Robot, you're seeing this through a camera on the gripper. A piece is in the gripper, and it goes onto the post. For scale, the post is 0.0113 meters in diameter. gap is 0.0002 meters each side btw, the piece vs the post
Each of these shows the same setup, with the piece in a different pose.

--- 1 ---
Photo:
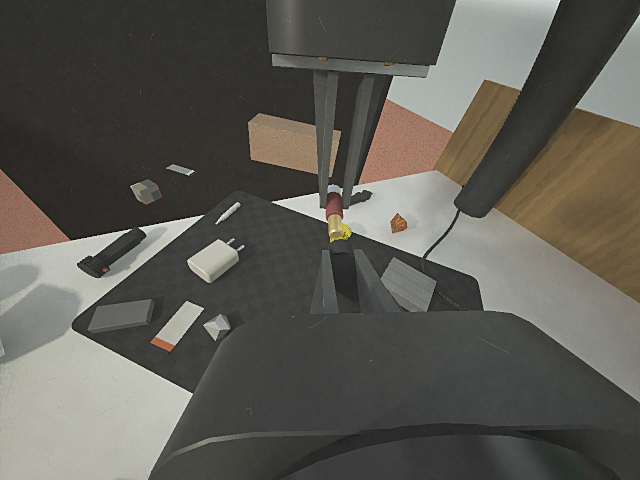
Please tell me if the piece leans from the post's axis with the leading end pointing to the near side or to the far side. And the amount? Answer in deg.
Near side, 2°
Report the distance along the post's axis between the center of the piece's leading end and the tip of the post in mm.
11.2 mm

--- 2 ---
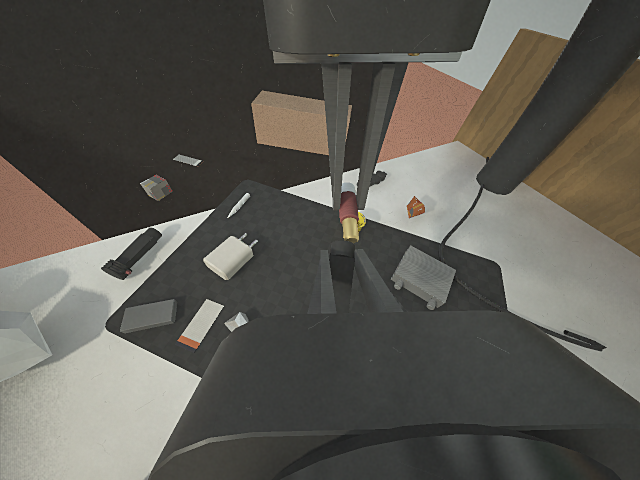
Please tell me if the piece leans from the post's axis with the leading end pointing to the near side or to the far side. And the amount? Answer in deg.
Near side, 5°
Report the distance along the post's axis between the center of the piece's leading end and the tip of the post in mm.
2.8 mm

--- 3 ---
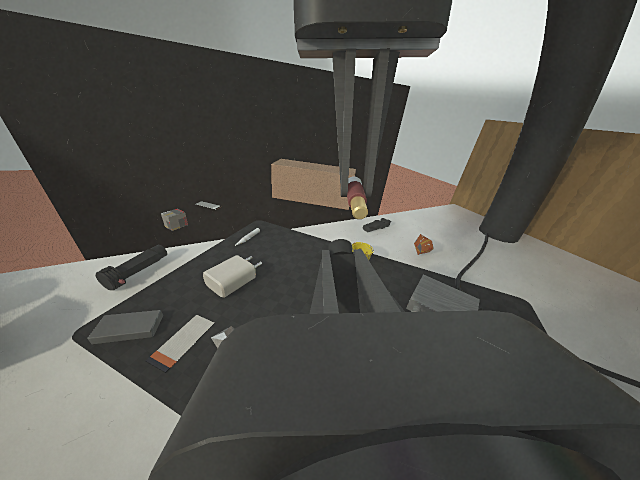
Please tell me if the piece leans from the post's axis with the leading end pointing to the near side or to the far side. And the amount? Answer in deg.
Near side, 15°
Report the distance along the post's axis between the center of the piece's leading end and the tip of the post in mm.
10.7 mm

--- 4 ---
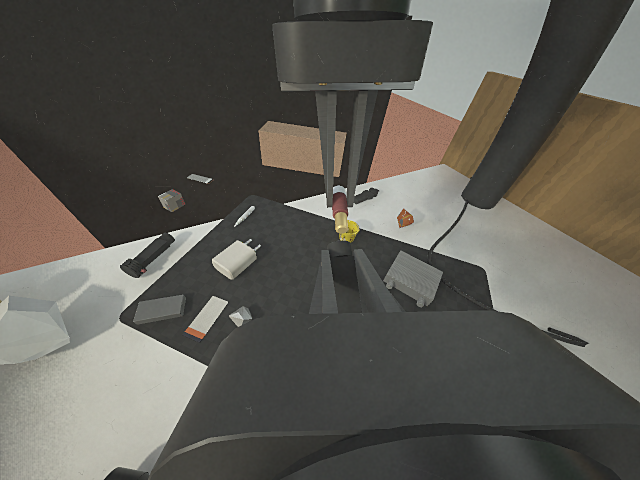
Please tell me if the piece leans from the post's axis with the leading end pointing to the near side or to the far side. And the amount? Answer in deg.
Near side, 15°
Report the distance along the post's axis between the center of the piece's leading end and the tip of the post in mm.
28.6 mm

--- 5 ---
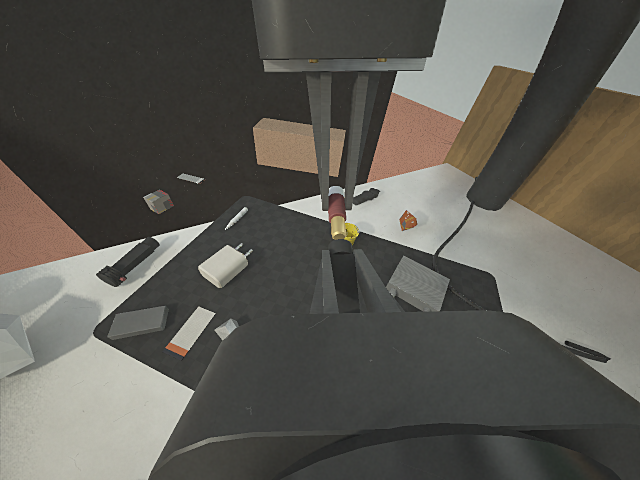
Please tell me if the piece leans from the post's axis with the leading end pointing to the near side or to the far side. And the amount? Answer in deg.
0°
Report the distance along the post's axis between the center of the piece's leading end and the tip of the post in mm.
8.3 mm

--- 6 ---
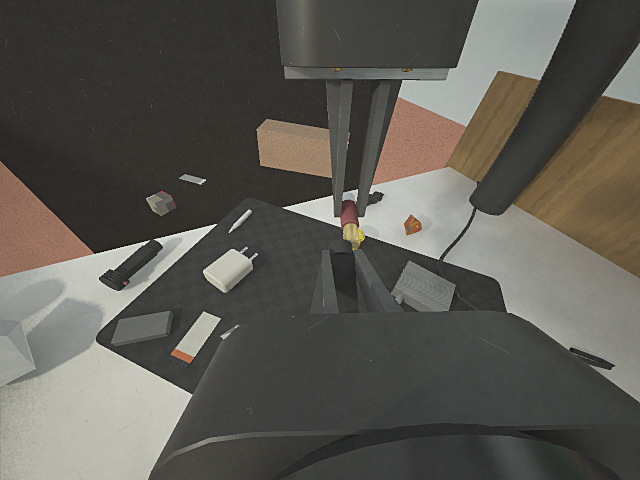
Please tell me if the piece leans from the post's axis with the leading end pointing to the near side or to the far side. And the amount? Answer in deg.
Near side, 1°
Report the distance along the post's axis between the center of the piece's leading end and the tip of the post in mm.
2.0 mm

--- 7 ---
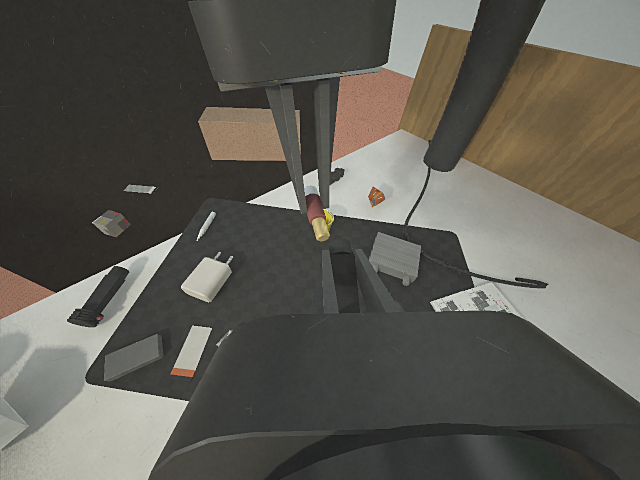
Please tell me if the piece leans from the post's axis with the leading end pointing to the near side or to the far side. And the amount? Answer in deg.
Far side, 9°
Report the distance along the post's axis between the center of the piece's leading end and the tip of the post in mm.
14.0 mm

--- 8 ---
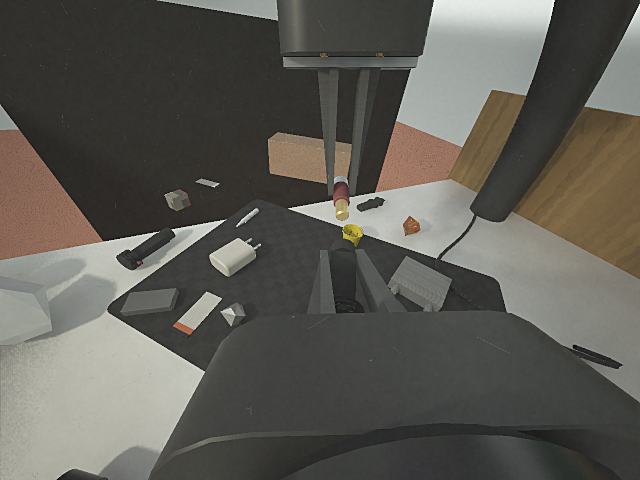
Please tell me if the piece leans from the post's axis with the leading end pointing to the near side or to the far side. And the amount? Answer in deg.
Far side, 10°
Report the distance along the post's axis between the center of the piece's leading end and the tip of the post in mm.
31.0 mm
